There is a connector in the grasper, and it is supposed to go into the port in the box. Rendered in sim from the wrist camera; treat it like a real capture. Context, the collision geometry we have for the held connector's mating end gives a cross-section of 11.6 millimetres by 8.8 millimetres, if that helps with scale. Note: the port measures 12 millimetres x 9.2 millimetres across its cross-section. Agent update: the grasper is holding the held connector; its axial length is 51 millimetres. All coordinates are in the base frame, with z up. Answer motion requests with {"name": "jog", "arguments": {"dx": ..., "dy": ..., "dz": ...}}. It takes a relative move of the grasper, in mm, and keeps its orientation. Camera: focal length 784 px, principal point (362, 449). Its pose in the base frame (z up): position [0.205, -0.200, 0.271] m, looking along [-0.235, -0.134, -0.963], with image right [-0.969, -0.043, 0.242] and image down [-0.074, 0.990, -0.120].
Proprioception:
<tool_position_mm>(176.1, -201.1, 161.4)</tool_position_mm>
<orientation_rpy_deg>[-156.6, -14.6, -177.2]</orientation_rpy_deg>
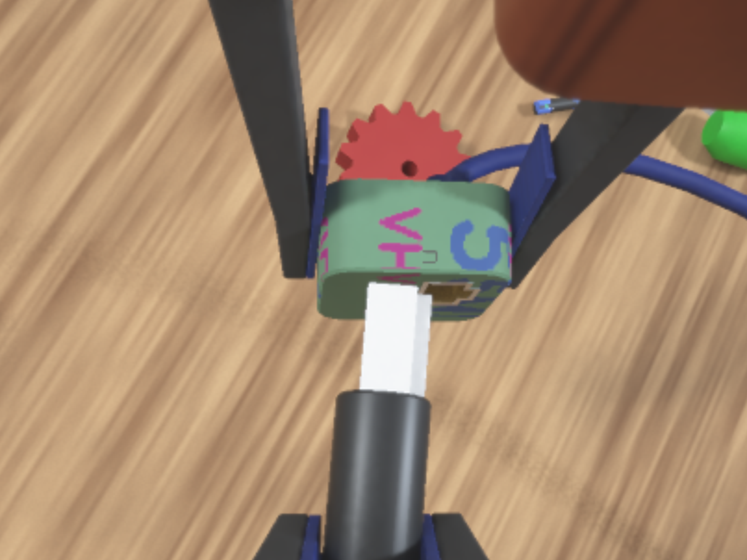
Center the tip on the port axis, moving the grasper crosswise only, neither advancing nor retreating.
{"name": "jog", "arguments": {"dx": -19.3, "dy": -1.9, "dz": -32.8}}
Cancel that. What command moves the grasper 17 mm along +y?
{"name": "jog", "arguments": {"dx": 0.0, "dy": 17.0, "dz": 0.0}}
